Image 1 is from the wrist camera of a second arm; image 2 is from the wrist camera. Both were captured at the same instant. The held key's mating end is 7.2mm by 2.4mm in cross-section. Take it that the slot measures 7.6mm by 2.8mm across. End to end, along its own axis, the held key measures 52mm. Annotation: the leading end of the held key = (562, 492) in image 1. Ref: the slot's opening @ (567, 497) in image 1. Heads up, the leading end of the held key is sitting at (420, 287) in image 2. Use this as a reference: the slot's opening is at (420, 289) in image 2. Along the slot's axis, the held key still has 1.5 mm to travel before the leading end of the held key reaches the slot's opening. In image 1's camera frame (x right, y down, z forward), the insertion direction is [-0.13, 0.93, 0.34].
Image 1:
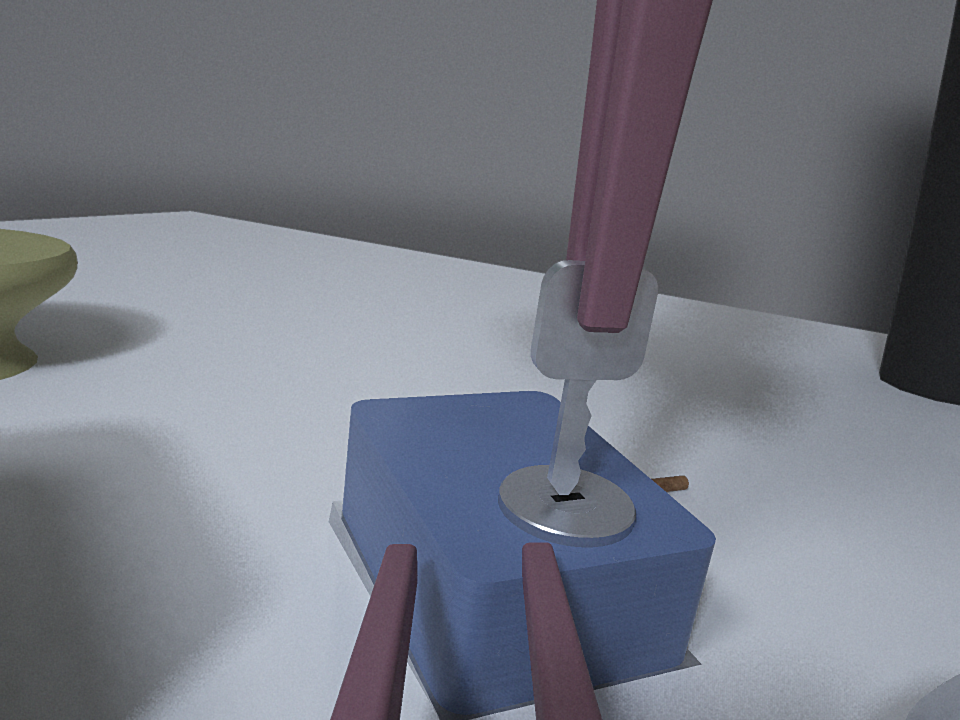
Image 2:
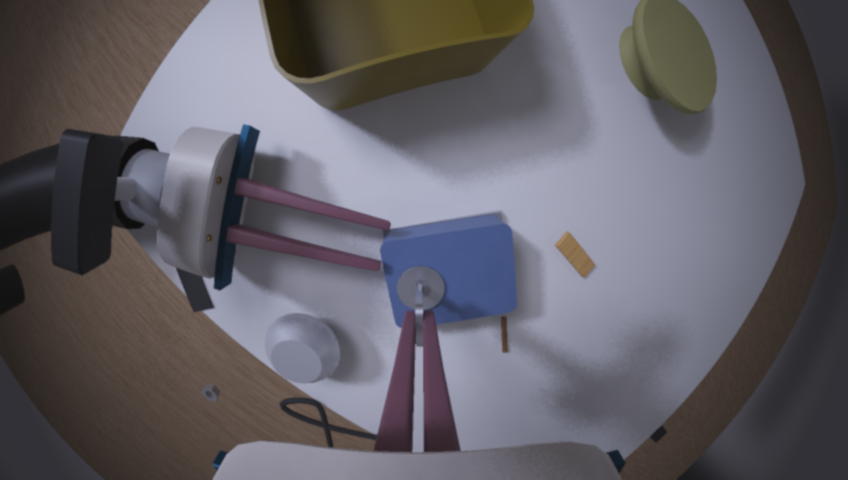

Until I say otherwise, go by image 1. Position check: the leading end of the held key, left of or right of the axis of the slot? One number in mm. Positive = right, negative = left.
-1.5
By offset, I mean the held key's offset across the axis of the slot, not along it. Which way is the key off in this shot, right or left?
It's off to the left.
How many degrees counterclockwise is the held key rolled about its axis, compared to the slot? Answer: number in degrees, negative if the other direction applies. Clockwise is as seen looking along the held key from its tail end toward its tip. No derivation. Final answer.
-8
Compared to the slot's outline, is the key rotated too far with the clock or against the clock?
with
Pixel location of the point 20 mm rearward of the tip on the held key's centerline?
(577, 409)
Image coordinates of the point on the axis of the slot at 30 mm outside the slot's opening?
(591, 372)
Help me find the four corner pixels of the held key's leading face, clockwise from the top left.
(555, 489), (564, 489), (568, 494), (559, 495)
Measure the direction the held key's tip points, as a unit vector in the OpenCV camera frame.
[-0.13, 0.93, 0.34]
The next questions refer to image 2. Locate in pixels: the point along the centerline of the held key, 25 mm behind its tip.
(419, 305)
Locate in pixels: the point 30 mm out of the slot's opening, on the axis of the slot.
(420, 311)
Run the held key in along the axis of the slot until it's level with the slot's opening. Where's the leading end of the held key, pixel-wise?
(420, 286)
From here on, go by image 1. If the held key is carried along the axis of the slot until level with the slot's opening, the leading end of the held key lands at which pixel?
(560, 498)
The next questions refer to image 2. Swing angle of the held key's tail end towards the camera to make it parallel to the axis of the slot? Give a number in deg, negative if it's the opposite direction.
0
